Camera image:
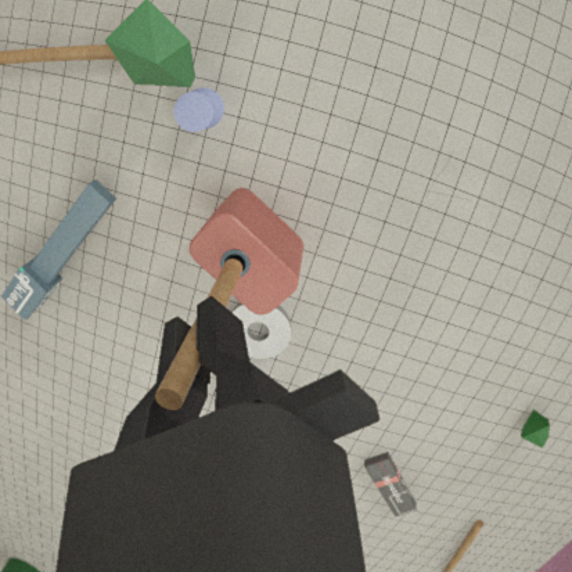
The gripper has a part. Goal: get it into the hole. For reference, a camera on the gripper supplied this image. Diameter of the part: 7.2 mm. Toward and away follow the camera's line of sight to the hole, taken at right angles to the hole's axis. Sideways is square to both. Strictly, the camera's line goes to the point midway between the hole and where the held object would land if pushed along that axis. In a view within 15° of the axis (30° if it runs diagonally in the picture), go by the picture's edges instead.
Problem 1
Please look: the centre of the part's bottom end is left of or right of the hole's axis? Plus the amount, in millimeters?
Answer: 0.0 mm
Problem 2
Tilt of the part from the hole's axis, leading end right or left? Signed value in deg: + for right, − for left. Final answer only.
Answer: 0
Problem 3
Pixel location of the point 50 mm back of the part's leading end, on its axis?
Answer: [196, 342]
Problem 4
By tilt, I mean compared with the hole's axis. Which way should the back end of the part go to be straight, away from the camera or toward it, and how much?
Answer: Toward the camera, 3 degrees.
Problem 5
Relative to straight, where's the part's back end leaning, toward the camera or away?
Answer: It's leaning away from the camera.
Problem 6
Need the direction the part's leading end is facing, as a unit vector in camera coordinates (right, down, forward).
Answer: [0.27, -0.41, 0.87]
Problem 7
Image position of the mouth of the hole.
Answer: [234, 264]
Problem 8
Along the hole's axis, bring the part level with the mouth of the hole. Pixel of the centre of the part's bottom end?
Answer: [235, 262]
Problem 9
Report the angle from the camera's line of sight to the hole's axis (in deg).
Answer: 26 degrees
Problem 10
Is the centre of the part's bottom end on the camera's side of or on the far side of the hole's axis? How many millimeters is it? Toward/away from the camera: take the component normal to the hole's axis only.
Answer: Camera's side, 0.6 mm
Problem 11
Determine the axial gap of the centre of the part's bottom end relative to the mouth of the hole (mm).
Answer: 4.9 mm
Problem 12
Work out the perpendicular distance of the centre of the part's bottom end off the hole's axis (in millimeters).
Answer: 0.6 mm
